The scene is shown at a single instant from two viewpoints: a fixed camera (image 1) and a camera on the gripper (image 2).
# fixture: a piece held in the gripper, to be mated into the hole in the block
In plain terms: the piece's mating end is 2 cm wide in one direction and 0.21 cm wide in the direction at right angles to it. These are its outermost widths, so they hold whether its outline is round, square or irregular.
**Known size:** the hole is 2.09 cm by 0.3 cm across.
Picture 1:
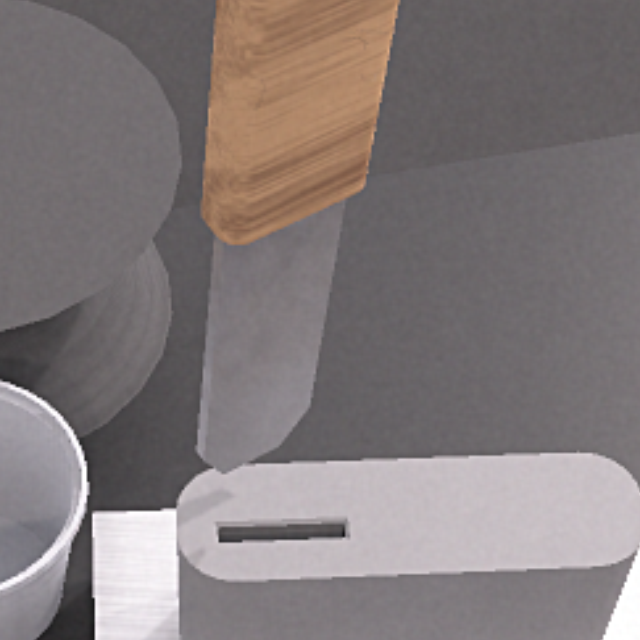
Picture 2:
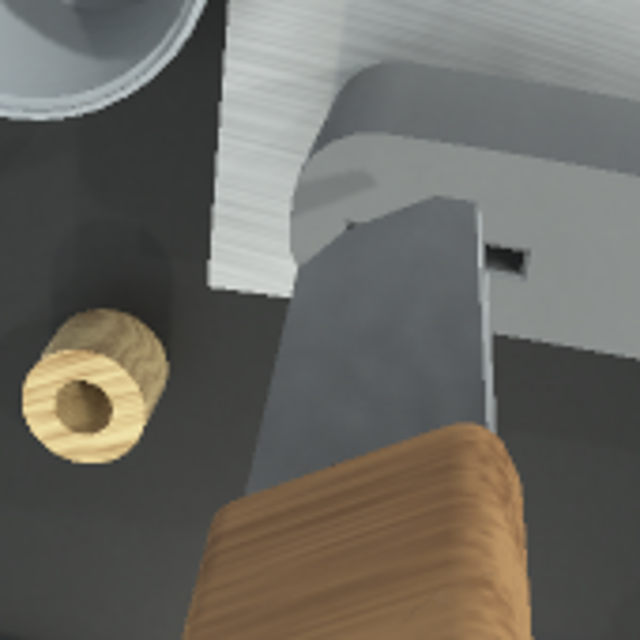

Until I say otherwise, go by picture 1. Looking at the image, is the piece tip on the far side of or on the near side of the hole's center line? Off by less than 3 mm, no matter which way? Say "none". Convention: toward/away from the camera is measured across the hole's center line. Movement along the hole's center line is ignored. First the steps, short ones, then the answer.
Picture 1: tip at (249, 458), hole at (281, 530)
Picture 2: tip at (391, 217), hole at (434, 250)
Let g be the gap along the axis, d the offset away from picture 1's camera, and s the offset to the right in picture 1
s ≈ -5.7 mm
In picture 1 it looks 11.2 mm out along the axis: 0.55 g + 0.84 d + 0.02 s = 11.2
In picture 2 it looks -2.8 mm out along the axis: 0.36 g - 0.93 d + 0.08 s = -2.8
Solving: g = 10.5 mm, d = 6.6 mm
So: Far side
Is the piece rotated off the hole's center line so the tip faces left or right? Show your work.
Tip at (249, 458)
50 mm back along its center line: (277, 245)
If it were straight, that would be at (257, 242)
The difference has a component of 20.5 px right
At about 7.41 px/mm, that's 20.5 / 7.41 = 2.8 mm
Its back end leans asin(2.8 / 50) = 3° that way, so its tip points left
So: Left
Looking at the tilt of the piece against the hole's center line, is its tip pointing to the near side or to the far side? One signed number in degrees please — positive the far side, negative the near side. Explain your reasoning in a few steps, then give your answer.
If it were straight, the piece would be seen about 35° from end-on
It's seen about 35° from end-on
Its back end leans 35 - 35 = 0°
So: 0
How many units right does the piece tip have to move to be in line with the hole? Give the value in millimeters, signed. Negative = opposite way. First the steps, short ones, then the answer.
Tip at (249, 458), hole at (281, 530)
Gap along the axis ≈ 10.5 mm
Pushed straight in, it lands at (248, 495)
Its miss has a component of 34.8 px left
Scale that way ≈ 6.08 px/mm
Offset = 34.8 / 6.08 = 5.7 mm
So: 5.7
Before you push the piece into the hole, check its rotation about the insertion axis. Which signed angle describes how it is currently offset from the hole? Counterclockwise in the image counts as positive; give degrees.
+30°
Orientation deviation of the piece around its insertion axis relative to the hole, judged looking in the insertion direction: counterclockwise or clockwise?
counterclockwise
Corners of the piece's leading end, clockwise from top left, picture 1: (220, 470), (275, 441), (279, 446), (223, 474)
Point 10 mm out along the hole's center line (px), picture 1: (283, 496)
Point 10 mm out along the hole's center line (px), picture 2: (428, 282)
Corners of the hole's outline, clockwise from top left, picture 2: (346, 225), (524, 253), (520, 276), (344, 248)
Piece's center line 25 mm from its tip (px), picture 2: (382, 312)
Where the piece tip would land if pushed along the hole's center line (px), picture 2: (399, 187)
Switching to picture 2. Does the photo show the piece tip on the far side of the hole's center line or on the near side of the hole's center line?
Near side
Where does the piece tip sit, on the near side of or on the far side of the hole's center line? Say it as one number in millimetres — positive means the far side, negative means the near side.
-6.9
